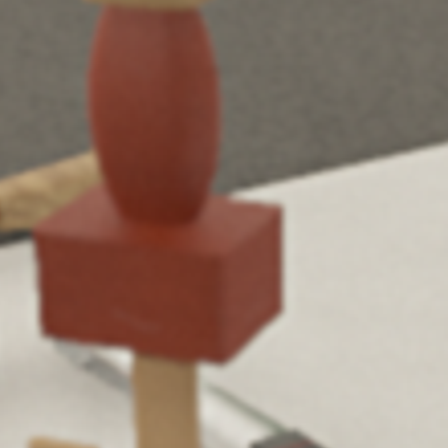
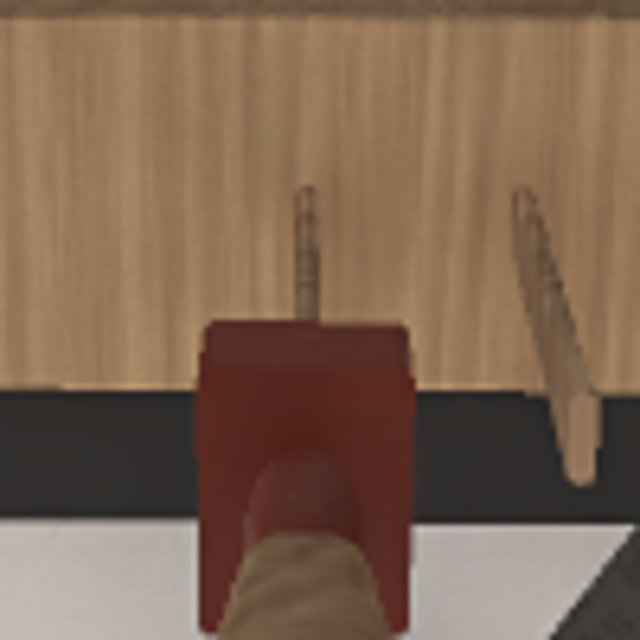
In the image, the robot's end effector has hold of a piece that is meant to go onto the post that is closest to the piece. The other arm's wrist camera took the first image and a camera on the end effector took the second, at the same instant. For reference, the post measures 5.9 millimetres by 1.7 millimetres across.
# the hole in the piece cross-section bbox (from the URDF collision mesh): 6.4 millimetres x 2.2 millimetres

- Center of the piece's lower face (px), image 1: (163, 325)
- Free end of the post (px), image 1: (164, 356)
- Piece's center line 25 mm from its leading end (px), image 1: (150, 17)
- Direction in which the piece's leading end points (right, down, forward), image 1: [0.04, 0.94, 0.35]
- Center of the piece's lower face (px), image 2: (305, 452)
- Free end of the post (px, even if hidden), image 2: (305, 437)
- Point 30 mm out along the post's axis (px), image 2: (304, 628)
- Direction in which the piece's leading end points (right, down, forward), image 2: [0.00, -0.37, 0.93]
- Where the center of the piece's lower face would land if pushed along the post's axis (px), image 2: (305, 437)
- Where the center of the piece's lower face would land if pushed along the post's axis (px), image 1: (164, 356)
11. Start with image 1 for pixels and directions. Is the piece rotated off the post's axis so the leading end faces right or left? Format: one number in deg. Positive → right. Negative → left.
0
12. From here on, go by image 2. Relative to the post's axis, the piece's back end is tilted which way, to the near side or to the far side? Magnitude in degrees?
0°
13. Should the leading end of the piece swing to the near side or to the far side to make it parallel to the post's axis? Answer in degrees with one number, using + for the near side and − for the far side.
0
